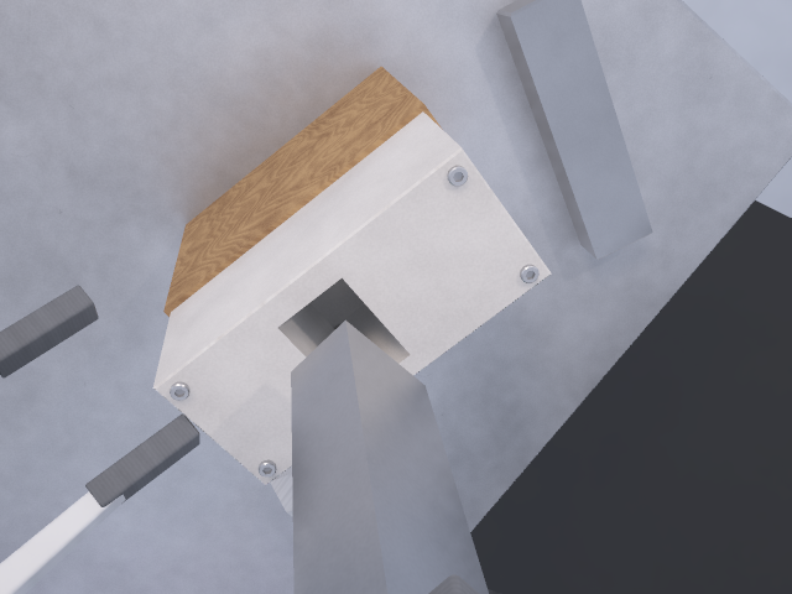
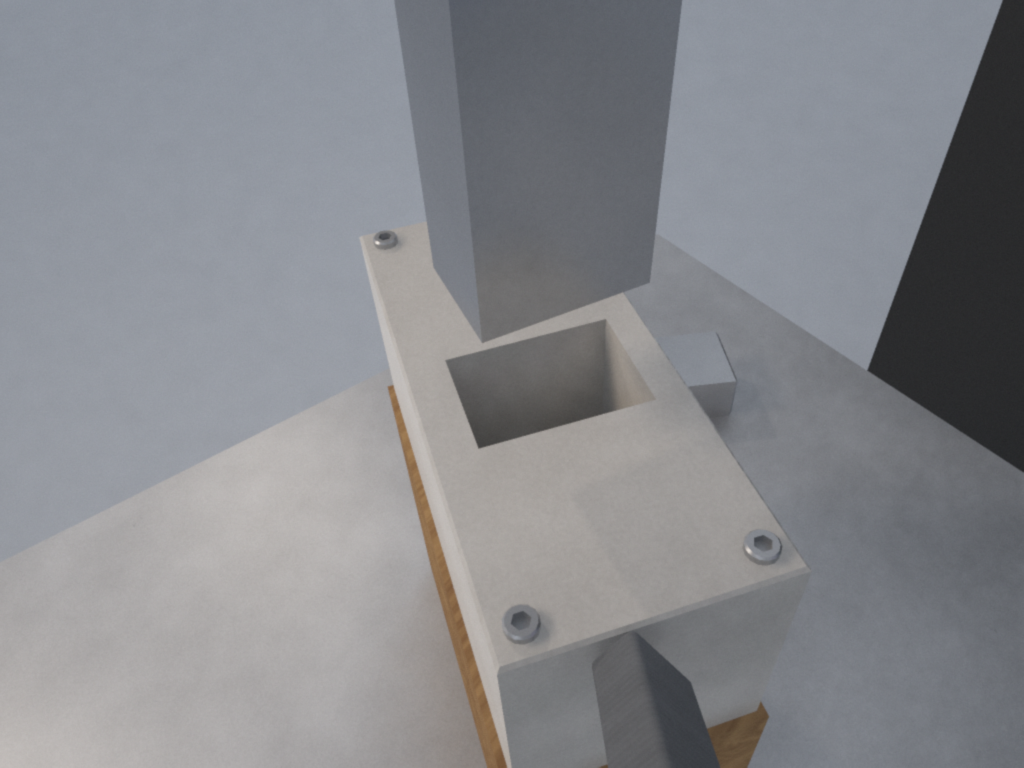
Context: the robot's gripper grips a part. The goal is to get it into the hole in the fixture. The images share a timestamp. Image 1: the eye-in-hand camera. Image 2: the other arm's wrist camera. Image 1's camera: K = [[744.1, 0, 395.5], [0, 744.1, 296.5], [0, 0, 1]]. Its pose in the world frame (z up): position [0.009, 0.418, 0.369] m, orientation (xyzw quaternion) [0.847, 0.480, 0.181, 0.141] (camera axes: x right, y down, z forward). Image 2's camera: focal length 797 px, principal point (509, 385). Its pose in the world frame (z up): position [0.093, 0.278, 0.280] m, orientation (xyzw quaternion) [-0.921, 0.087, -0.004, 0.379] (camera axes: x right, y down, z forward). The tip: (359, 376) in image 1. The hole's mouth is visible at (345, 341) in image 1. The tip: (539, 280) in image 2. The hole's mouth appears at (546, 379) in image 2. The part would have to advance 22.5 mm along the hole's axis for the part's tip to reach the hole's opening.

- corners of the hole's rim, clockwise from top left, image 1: (277, 327), (341, 277), (410, 354), (349, 400)
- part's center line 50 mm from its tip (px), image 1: (379, 502)
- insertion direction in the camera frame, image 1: [-0.17, -0.41, 0.89]
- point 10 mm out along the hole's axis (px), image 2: (545, 340)
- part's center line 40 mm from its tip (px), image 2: (535, 52)
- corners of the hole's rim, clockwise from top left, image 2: (445, 360), (606, 318), (656, 399), (478, 448)
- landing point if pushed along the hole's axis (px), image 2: (543, 373)
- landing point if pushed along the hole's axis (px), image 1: (349, 338)

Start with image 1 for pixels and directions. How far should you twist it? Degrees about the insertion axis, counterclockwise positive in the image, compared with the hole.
-8

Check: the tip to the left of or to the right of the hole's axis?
right

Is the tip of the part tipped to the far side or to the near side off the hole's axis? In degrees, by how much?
near side, 1 deg

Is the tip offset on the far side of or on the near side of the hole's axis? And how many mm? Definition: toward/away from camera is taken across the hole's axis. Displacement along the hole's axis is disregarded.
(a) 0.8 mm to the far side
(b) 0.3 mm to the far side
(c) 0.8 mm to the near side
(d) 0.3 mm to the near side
c
